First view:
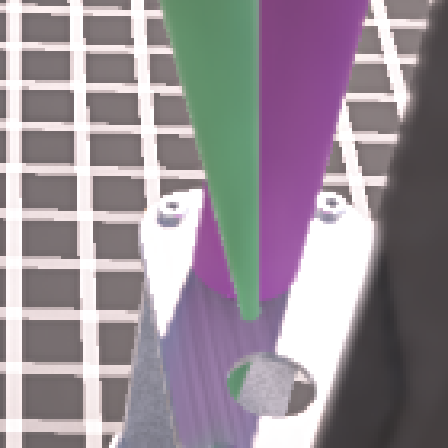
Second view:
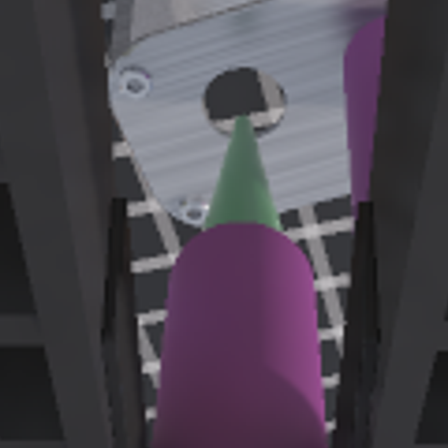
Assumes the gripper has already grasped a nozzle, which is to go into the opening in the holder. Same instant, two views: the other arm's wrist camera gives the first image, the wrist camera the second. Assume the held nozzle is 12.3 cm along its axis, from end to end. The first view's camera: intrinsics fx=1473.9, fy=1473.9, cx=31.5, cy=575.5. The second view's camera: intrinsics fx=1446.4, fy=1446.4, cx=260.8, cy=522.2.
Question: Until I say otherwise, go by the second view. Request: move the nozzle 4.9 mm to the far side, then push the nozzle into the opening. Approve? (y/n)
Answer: No. Swing the nozzle's tail end 15 degrees to the far side, pivoting on its leading end. Then make that move, and push it straight in.
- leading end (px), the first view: (250, 314)
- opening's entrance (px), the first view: (272, 385)
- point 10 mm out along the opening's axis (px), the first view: (286, 331)
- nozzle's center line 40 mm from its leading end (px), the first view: (214, 34)
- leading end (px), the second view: (243, 123)
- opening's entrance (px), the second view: (244, 104)
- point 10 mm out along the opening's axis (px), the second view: (243, 146)
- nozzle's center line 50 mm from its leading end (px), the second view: (241, 280)
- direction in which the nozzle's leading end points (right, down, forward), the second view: [-0.01, -0.57, 0.82]
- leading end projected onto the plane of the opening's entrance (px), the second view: (243, 75)
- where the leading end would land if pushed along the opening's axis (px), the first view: (236, 377)
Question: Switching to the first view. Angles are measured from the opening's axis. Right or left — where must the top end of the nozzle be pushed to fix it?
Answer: It must be pushed to the right.
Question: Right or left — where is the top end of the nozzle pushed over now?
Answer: It is pushed over to the left.
